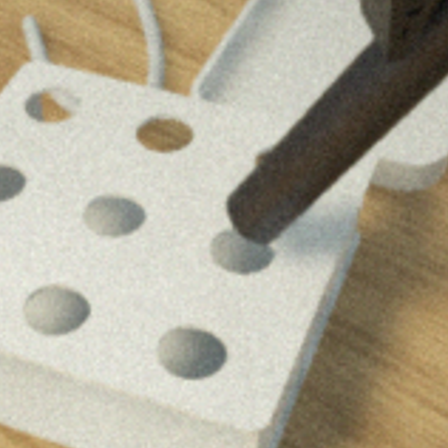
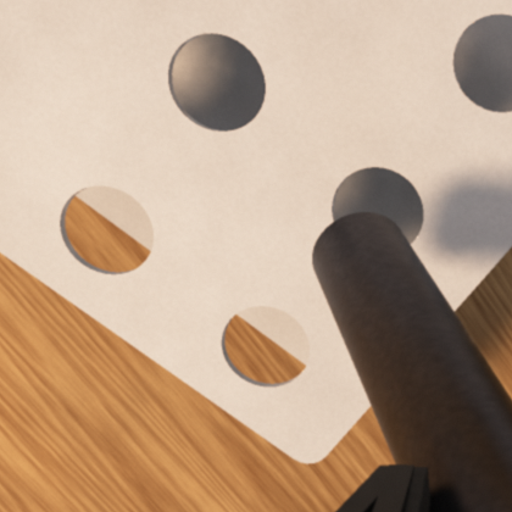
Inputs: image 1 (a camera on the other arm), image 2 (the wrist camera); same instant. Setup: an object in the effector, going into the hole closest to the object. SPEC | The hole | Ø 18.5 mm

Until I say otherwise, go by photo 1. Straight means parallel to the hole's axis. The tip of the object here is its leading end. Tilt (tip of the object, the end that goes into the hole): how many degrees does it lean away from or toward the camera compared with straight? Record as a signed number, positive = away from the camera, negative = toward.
2°
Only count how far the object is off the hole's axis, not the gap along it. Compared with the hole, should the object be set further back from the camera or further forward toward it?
Further back
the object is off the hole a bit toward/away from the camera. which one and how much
toward, 4 mm
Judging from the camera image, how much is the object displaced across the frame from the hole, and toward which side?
1 mm toward the right
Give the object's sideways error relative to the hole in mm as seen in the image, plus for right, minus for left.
+1 mm
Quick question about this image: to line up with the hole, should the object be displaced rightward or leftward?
It should be displaced leftward.
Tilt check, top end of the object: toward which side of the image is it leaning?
Right
